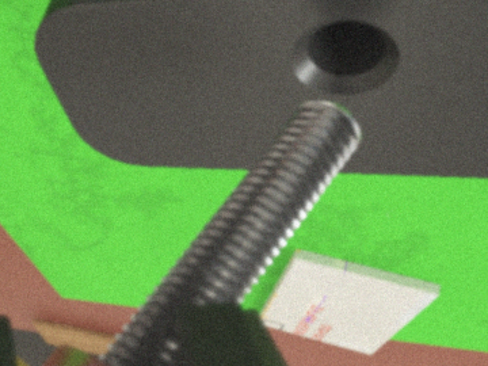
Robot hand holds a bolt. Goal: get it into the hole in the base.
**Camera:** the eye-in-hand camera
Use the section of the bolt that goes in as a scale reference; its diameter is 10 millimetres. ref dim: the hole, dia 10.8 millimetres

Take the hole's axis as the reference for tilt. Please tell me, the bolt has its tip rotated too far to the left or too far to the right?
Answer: Too far to the right.

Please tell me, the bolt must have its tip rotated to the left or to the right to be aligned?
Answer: To the left.

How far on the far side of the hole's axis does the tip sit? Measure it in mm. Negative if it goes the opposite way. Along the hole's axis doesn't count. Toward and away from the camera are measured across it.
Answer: 0.7

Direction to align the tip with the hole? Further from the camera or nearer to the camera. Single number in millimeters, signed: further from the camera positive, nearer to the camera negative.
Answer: -0.7

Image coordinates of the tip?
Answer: (328, 125)

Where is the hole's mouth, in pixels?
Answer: (343, 59)

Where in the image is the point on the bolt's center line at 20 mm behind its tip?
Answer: (250, 226)

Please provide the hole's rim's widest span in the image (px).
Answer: 79

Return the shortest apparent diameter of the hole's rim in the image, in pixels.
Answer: 55

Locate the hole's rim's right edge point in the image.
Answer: (383, 63)

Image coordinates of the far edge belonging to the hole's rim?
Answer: (338, 85)

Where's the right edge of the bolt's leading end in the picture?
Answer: (361, 138)

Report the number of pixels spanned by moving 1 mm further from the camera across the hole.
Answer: 5.2

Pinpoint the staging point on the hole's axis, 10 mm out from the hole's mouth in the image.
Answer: (332, 113)

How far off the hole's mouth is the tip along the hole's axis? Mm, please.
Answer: 11.6 mm

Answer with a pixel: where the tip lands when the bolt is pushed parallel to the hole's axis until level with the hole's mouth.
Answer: (342, 63)
